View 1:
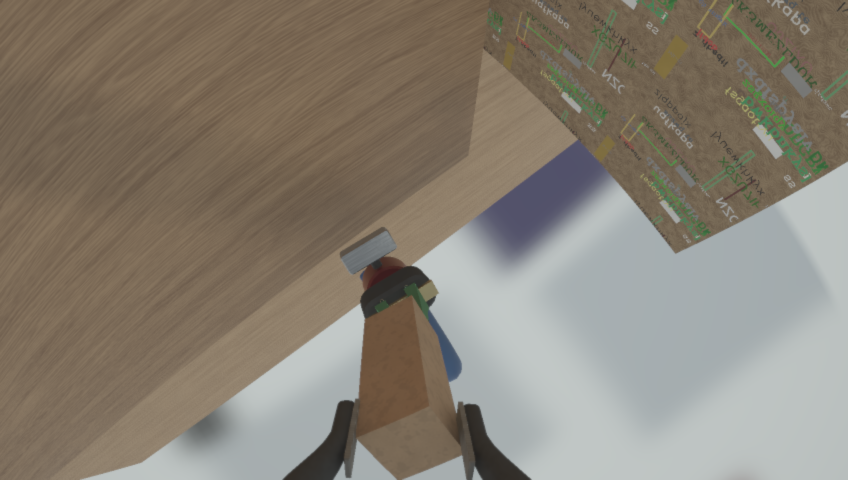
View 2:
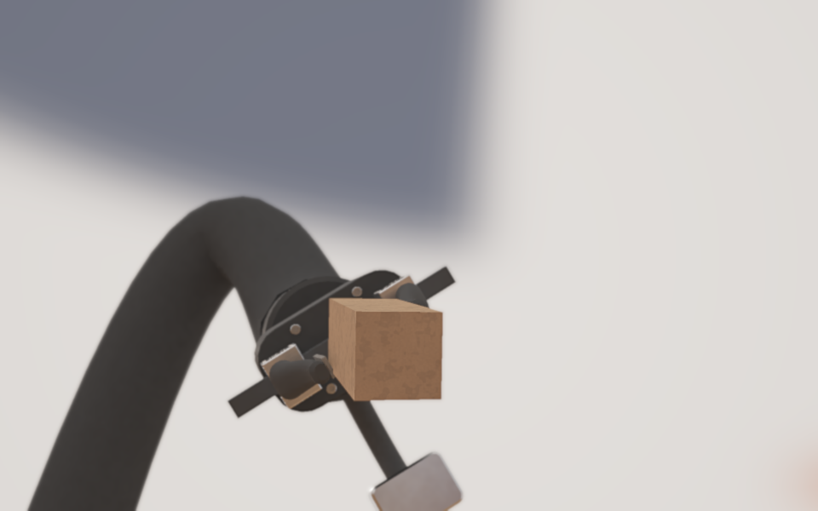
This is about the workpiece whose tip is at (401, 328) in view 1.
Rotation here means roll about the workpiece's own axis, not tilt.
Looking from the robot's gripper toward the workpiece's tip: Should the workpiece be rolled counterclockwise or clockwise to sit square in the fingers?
Clockwise
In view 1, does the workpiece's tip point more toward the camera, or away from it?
Away
